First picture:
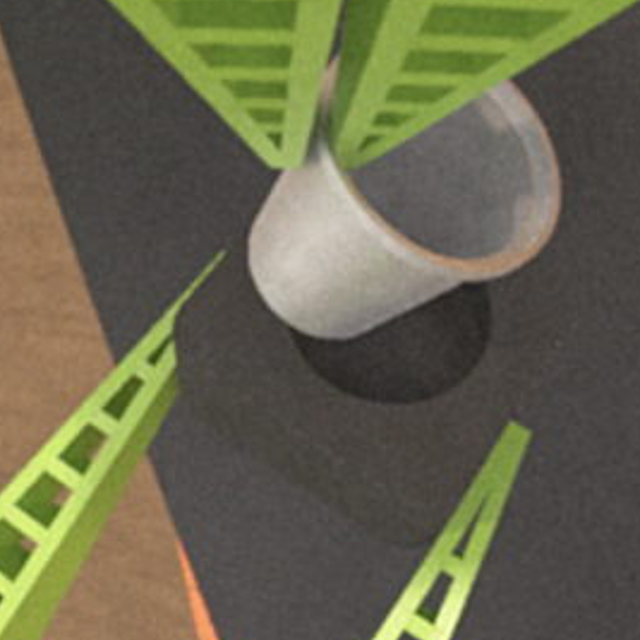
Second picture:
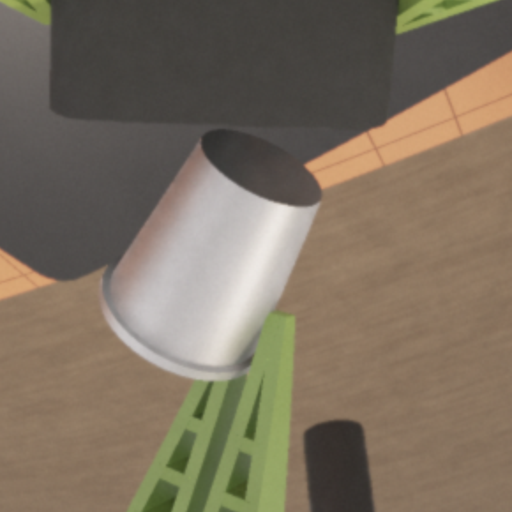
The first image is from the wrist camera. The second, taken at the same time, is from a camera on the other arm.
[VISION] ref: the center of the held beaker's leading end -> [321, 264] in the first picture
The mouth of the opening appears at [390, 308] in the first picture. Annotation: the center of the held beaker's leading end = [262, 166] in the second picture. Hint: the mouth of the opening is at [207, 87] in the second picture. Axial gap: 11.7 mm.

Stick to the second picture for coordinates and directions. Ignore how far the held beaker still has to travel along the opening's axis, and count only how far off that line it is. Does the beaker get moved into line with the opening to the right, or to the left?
left

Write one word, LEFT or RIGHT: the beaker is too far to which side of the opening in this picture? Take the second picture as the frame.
RIGHT

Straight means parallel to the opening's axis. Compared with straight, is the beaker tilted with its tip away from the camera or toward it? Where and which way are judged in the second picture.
It's tilted with its tip toward the camera.

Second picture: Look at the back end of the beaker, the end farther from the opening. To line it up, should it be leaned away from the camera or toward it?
Toward it

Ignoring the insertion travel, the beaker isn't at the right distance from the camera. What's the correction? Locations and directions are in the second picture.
Move it farther from the camera.

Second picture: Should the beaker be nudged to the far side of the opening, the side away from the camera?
Yes

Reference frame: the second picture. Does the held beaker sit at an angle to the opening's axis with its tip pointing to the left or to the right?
right

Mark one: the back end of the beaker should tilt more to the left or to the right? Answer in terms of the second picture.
right
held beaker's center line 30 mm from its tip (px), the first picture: [430, 160]
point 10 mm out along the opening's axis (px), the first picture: [398, 275]
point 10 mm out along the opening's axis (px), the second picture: [204, 144]
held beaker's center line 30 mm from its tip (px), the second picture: [190, 300]
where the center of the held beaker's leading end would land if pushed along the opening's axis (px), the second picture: [267, 97]
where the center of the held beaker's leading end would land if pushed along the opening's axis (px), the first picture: [316, 304]
